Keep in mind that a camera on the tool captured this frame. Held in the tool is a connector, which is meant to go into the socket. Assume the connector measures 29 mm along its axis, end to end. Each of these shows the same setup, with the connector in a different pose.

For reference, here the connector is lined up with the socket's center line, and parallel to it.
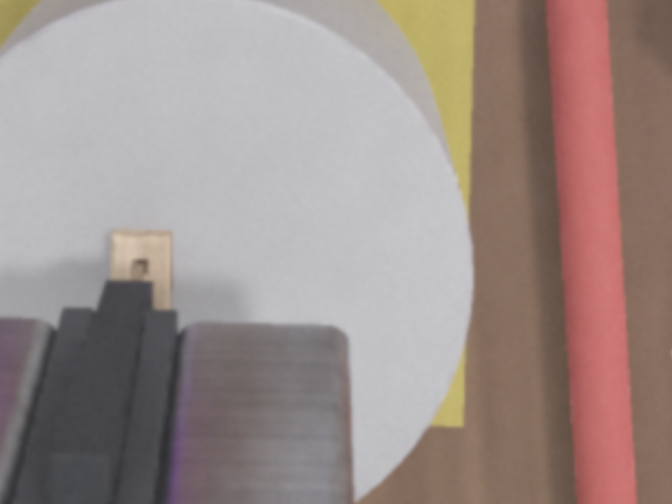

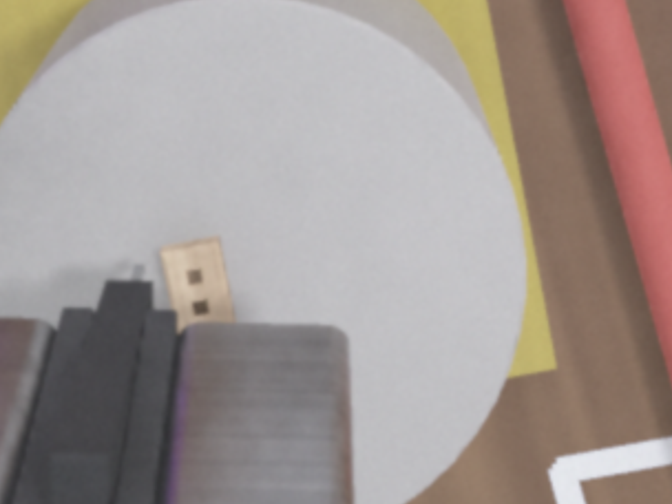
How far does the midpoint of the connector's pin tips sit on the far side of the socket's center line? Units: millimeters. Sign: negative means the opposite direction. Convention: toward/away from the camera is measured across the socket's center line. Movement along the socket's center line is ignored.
0
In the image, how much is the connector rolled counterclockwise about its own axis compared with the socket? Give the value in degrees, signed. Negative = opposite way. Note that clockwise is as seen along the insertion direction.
-12
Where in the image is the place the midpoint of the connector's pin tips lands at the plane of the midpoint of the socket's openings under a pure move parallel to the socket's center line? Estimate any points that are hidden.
(141, 277)
